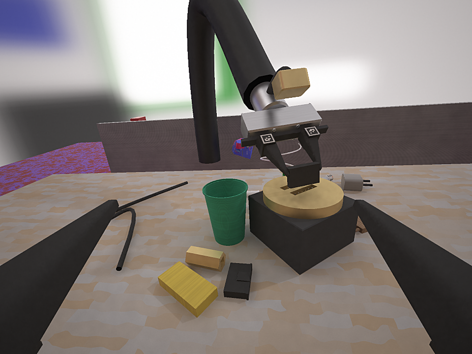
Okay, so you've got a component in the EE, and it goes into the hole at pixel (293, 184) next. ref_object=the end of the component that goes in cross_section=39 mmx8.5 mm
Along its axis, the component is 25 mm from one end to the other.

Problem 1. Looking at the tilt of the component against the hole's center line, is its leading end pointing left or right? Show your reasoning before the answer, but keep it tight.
Leading end at x=303, y=184
20 mm back along its center line: x=303, y=169
If it were straight, that would be at x=304, y=169
The difference has a component of 1.2 px left
At about 0.86 px/mm, that's 1.2 / 0.86 = 1.4 mm
Its tail end leans asin(1.4 / 20) = 4° that way, so its leading end points right
Answer: Right
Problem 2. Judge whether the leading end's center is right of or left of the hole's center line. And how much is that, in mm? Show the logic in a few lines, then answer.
Leading end at x=303, y=184, hole at x=293, y=184
Gap along the axis ≈ 6.9 mm
Pushed straight in, it lands at x=303, y=189
Its miss has a component of 10.1 px right
Scale that way ≈ 0.8 px/mm
Offset = 10.1 / 0.8 = 12.6 mm
Answer: Right, 12.6 mm
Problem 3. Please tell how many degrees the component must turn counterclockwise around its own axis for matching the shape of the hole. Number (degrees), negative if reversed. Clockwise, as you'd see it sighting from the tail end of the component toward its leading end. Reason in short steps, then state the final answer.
Across its leading end, its midline runs from x=288, y=187 to x=317, y=181
Matched to the hole, that would run from x=291, y=189 to x=314, y=180
So it's rolled about 19° clockwise
Answer: 19
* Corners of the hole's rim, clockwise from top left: x=279, y=187, x=301, y=180, x=306, y=182, x=284, y=190
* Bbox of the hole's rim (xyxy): [279, 180, 306, 190]
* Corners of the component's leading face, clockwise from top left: x=287, y=186, x=315, y=180, x=319, y=182, x=290, y=188
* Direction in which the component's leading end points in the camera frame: [0.13, 0.93, 0.33]
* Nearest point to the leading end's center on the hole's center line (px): x=293, y=180
